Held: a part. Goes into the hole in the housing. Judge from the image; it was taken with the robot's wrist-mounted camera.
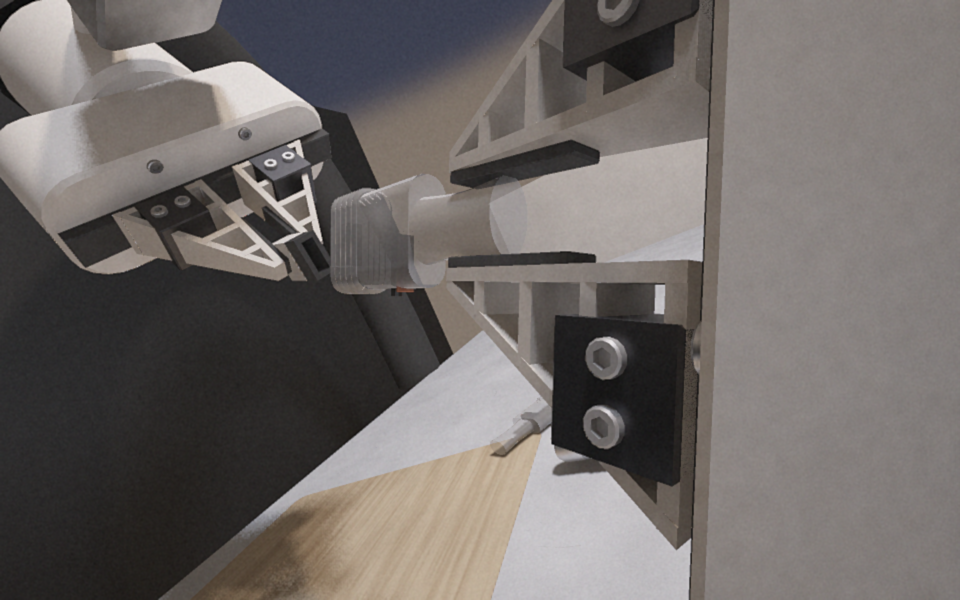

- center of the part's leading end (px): (337, 247)
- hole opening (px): (315, 255)
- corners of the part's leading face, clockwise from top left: (330, 228), (343, 229), (343, 266), (330, 265)
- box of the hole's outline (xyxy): [300, 236, 330, 273]
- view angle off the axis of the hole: 22 degrees
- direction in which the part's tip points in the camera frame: [-0.66, -0.01, 0.75]
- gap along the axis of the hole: 23.9 mm
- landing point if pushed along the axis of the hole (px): (306, 251)
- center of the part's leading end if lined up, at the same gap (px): (347, 252)
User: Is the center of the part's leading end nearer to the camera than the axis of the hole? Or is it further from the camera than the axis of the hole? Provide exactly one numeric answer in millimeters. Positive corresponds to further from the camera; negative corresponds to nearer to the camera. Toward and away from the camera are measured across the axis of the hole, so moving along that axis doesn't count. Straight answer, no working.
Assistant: -3.1
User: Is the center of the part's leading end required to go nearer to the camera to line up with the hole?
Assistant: no
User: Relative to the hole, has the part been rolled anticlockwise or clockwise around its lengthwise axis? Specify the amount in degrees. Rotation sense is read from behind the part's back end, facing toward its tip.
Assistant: 33 degrees clockwise
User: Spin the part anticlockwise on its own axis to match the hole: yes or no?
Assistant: yes
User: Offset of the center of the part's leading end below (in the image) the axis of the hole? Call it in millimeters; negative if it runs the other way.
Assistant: -1.6
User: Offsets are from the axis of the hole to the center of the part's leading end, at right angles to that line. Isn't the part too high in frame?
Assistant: Yes
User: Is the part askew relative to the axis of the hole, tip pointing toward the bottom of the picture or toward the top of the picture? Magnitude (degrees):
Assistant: 1 degree down
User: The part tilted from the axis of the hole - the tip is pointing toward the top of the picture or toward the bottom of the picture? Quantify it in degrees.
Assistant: 1 degree down
